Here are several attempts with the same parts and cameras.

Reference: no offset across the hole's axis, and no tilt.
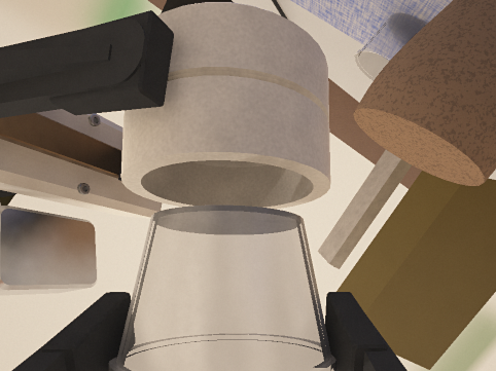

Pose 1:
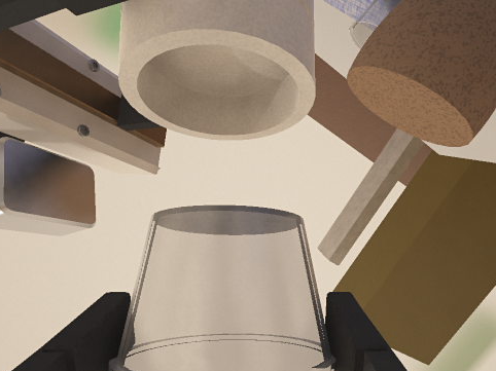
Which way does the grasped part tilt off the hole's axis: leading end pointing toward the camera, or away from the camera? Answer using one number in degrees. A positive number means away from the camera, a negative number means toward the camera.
0
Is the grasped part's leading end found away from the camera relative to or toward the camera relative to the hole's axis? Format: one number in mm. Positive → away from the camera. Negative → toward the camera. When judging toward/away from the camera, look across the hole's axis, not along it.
-3
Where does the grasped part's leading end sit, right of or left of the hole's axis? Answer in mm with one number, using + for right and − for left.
+3

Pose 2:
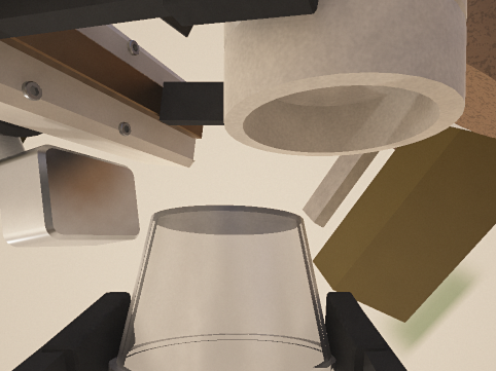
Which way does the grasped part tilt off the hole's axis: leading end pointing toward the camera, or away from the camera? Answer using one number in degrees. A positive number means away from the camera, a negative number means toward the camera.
+7
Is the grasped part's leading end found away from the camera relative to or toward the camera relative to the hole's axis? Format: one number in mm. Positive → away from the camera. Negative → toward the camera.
+6
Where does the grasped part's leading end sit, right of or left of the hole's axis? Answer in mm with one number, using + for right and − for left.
-27

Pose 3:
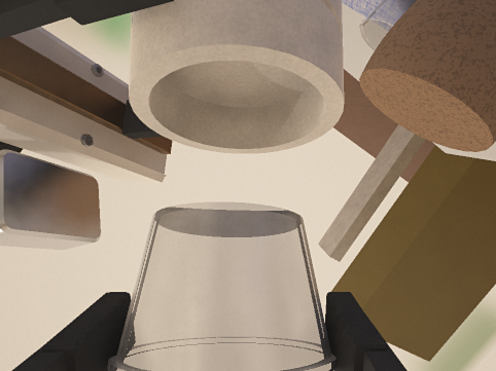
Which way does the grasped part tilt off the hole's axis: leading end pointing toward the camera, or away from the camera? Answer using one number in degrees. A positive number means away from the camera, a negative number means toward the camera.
+3
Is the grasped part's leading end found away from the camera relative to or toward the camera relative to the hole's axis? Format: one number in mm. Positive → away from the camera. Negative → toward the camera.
+5
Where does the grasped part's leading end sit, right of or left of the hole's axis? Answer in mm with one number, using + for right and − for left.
-2

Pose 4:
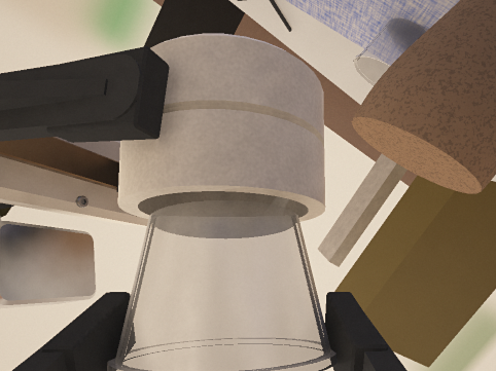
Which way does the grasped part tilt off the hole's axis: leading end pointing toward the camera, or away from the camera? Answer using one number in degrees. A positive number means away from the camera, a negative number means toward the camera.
+4
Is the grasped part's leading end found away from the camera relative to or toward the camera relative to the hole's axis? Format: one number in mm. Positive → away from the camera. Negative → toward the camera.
0
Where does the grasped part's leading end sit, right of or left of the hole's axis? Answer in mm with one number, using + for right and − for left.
0

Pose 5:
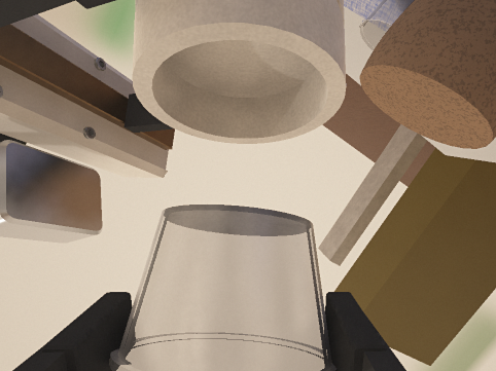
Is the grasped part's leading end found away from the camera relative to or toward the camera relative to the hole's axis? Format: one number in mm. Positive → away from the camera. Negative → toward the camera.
+4
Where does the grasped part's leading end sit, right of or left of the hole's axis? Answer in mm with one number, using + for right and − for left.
-1

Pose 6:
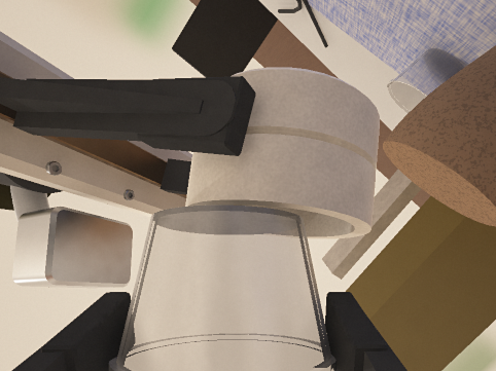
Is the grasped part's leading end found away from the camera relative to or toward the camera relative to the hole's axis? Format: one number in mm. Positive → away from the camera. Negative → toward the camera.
-9
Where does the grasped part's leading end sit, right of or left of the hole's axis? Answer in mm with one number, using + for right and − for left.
-13

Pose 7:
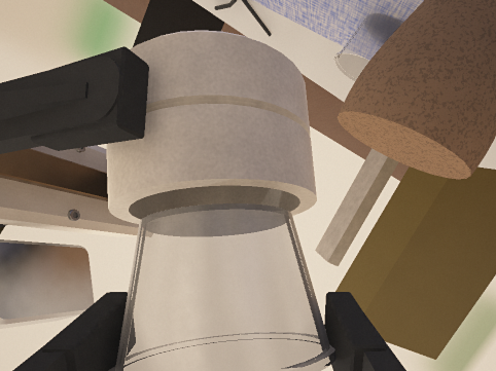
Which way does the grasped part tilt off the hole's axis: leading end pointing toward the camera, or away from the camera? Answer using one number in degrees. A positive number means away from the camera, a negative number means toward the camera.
0
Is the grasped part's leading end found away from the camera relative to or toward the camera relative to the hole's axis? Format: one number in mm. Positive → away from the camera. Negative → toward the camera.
-1
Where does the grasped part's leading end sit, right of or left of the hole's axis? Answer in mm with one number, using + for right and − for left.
0
